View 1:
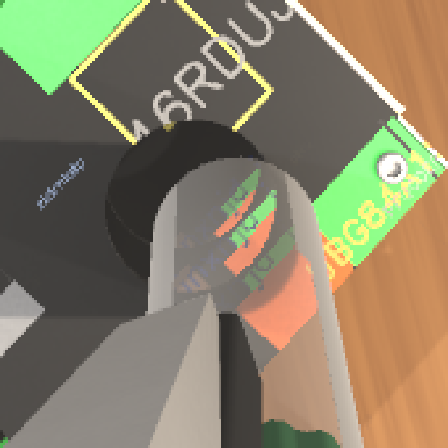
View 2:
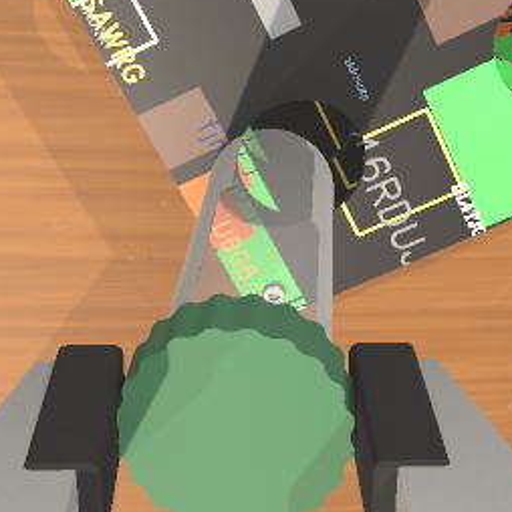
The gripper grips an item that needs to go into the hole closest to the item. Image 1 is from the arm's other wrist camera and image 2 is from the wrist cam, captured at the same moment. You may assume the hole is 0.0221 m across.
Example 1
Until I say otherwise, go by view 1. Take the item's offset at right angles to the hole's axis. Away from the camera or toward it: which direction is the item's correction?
Toward the camera.
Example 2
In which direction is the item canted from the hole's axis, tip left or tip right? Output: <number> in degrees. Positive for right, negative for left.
5
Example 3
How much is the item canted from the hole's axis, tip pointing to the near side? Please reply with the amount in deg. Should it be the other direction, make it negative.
5
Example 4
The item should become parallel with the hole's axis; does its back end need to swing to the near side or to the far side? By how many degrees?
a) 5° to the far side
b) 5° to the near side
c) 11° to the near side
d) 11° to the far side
b
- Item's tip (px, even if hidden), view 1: [236, 236]
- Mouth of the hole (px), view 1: [191, 207]
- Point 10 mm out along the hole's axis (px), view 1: [196, 228]
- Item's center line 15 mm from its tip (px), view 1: [239, 286]
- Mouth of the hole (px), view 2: [301, 161]
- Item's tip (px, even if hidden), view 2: [271, 186]
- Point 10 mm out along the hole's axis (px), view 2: [304, 186]
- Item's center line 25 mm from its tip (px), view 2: [262, 242]
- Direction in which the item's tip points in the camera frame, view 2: [0.07, -0.42, 0.90]
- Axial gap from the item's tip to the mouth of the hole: 0.0014 m
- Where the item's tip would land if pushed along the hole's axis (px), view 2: [271, 183]
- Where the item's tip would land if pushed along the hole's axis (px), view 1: [235, 233]
